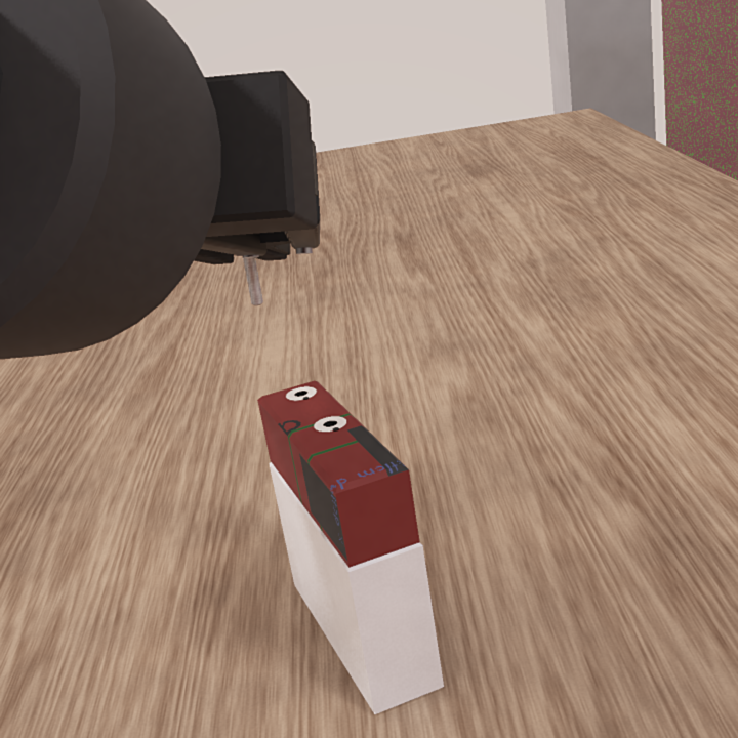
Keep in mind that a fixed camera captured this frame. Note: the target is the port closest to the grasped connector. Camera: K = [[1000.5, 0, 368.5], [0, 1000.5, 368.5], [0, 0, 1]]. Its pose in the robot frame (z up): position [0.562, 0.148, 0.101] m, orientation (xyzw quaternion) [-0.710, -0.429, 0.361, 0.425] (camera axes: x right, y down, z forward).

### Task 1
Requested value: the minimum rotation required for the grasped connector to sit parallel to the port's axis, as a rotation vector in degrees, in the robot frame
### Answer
[1, 1, 0]
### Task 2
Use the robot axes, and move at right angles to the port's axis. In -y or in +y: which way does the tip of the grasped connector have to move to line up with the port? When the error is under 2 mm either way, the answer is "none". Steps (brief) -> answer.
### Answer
Move right ≈ 8.4 mm, along [0.23, 0.97, 0.00]
Move away from the camera ≈ -5.3 mm, along [-0.97, 0.23, 0.00]
y: 8.4 × 0.97 + -5.3 × 0.23 = 6.9 mm
Answer: +y
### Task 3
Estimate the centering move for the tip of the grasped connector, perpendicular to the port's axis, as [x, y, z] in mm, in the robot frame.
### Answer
[7.1, 7.0, 0.0]
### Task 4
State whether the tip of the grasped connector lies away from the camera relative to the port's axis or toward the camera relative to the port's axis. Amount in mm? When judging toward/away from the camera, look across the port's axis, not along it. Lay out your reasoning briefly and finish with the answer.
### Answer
Bottom at (257,304), port at (301,393)
Gap along the axis ≈ 32.0 mm
Pushed straight in, it lands at (275,392)
Its miss has a component of 6.1 px away from the camera
Scale that way ≈ 1.14 px/mm
Offset = 6.1 / 1.14 = 5.4 mm
Answer: away, 5.4 mm
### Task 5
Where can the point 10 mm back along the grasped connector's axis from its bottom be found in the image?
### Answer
(252,275)
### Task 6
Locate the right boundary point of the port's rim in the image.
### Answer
(308,392)
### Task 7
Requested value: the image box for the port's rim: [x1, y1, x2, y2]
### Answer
[294, 390, 308, 396]
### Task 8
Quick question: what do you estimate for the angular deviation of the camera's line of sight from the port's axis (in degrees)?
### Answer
67 degrees
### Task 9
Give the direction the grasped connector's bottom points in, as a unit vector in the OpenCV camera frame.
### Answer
[0.13, 0.92, 0.36]
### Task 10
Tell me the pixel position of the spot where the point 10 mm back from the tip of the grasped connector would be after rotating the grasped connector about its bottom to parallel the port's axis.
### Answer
(252,275)
